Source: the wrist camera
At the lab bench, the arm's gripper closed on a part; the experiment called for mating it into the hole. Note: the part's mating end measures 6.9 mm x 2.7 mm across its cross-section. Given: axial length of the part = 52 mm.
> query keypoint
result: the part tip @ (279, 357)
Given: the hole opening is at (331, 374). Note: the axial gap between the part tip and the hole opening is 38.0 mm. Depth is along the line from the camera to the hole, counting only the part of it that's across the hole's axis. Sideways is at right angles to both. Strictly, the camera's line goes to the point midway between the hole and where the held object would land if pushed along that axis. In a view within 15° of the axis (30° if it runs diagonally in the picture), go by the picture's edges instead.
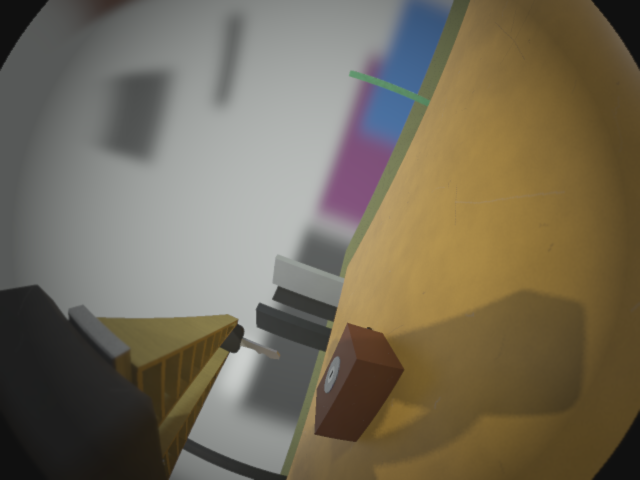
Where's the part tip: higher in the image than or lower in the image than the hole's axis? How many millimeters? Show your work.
Leading end at (279, 357), hole at (331, 374)
Gap along the axis ≈ 38.0 mm
Pushed straight in, it lands at (331, 373)
Its miss has a component of 0.8 px toward the top of the picture
Scale that way ≈ 1.36 px/mm
Offset = 0.8 / 1.36 = 0.6 mm
Final answer: 0.6 mm higher
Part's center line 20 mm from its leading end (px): (252, 346)
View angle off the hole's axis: 77°
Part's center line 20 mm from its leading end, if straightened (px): (252, 346)
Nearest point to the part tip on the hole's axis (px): (279, 357)
